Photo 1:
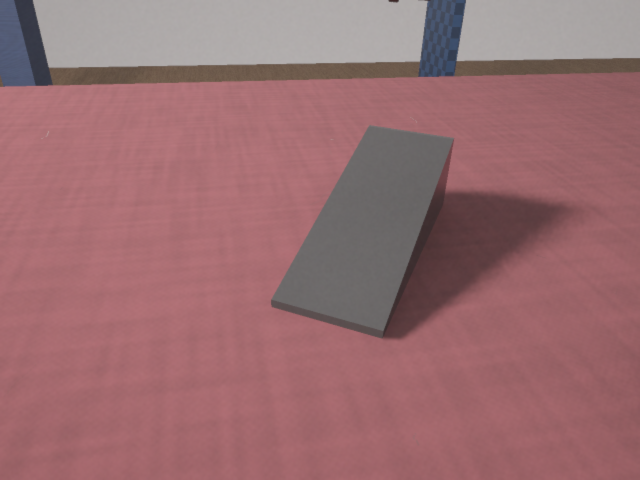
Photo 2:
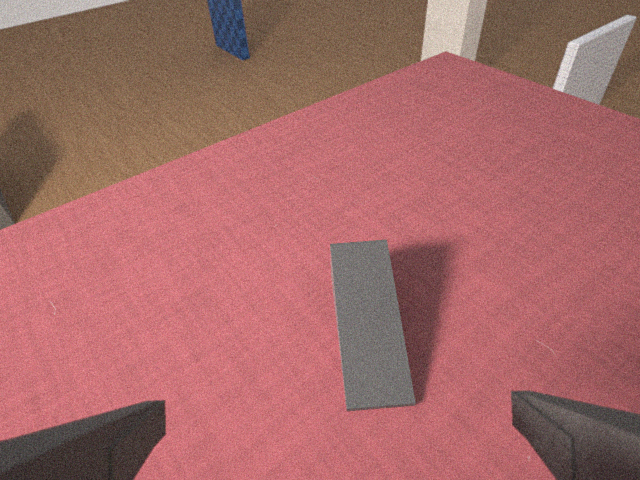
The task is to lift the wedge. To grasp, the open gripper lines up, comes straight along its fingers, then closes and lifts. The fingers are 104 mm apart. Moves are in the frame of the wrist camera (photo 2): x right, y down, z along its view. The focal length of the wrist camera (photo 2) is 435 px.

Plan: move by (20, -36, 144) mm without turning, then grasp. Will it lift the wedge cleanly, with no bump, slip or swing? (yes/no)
yes

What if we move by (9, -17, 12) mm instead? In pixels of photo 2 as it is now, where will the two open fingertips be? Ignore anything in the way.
(206, 350) and (524, 341)

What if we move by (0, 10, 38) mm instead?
(200, 402) and (467, 395)
